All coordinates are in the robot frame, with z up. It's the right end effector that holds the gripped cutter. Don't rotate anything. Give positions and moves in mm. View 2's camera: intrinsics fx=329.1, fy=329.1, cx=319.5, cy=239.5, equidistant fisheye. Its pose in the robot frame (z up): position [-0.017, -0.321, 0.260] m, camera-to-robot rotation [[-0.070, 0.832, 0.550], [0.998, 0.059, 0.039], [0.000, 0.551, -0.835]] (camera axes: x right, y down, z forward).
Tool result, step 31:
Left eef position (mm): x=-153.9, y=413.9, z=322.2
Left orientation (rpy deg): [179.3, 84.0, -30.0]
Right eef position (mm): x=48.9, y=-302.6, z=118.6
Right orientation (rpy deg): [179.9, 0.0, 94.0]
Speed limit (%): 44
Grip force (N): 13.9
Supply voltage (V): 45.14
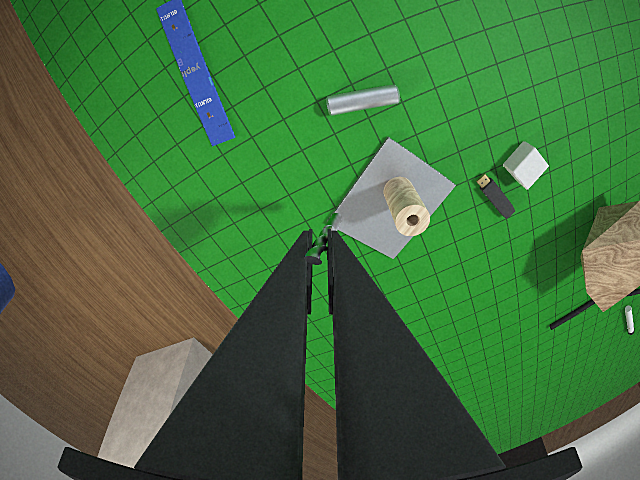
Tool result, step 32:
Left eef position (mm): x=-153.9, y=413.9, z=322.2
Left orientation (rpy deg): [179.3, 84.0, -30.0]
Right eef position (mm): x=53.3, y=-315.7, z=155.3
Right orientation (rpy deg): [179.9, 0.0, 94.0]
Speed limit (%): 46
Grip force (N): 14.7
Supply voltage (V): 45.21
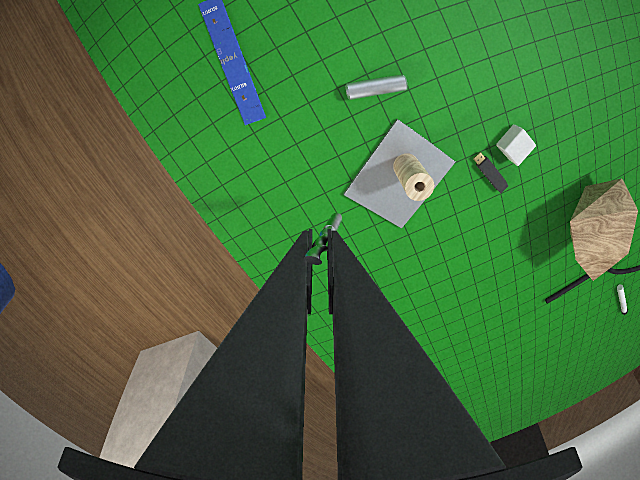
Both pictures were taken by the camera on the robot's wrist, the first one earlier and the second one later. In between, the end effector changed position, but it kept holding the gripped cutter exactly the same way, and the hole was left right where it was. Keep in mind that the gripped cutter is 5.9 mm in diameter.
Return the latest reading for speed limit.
46%
